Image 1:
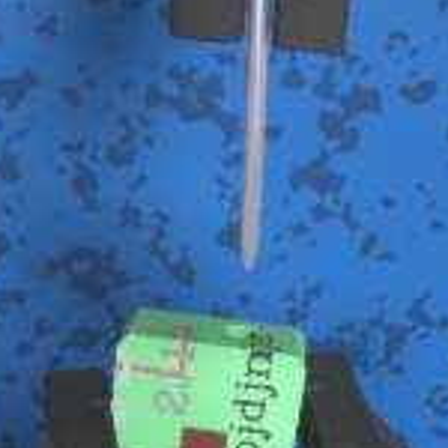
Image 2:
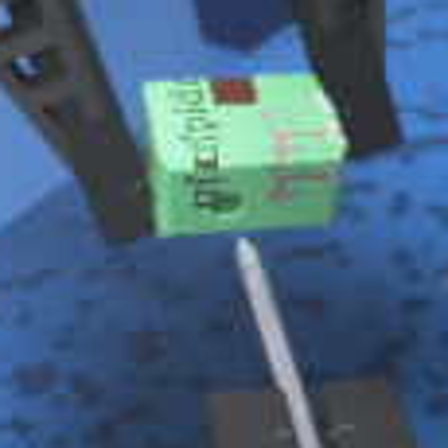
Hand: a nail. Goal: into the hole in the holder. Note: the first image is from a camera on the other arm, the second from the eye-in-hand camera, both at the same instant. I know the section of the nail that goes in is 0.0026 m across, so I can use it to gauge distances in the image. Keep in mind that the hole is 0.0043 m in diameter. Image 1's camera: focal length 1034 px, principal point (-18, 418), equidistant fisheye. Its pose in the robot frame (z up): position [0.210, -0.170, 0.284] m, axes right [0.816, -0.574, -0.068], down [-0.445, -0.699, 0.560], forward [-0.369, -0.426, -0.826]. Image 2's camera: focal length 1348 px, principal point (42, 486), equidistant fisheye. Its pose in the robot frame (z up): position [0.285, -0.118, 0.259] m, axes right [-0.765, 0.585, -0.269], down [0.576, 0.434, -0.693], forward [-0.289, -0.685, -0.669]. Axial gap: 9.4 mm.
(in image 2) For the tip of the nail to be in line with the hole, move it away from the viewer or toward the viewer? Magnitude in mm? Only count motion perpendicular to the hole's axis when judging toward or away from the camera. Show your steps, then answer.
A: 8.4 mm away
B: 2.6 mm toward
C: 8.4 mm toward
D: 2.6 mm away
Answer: Image 2: tip at (240, 236), hole at (226, 205)
Image 1: tip at (247, 271), hole at (241, 331)
Let g be the gap along the axis, d the offset away from image 2's camera, and s the offset to the right in image 2
s ≈ 0.8 mm
In image 2 it looks 4.3 mm out along the axis: 0.66 g + 0.75 d = 4.3
In image 1 it looks 8.0 mm out along the axis: 0.94 g + 0.32 d - 0.08 s = 8.0
Solving: g = 9.5 mm, d = -2.6 mm
=> D
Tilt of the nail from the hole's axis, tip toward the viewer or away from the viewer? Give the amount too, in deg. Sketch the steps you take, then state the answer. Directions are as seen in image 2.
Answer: If it were straight, the nail would be seen about 43° from end-on
It's seen about 43° from end-on
Its tail end leans 43 - 43 = 0°
=> 0 degrees
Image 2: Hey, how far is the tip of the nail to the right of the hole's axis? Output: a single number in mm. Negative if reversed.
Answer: 0.8
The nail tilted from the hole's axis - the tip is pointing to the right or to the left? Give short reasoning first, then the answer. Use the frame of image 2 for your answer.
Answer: Tip at (240, 236)
30 mm back along its center line: (296, 407)
If it were straight, that would be at (283, 412)
The difference has a component of 13.7 px to the right
At about 8.76 px/mm, that's 13.7 / 8.76 = 1.6 mm
Its tail end leans asin(1.6 / 30) = 3° that way, so its tip points to the left
=> Left
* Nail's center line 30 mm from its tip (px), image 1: (257, 45)
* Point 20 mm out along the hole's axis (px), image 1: (257, 190)
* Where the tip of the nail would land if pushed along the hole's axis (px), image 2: (228, 190)
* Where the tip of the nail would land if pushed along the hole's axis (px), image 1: (239, 338)
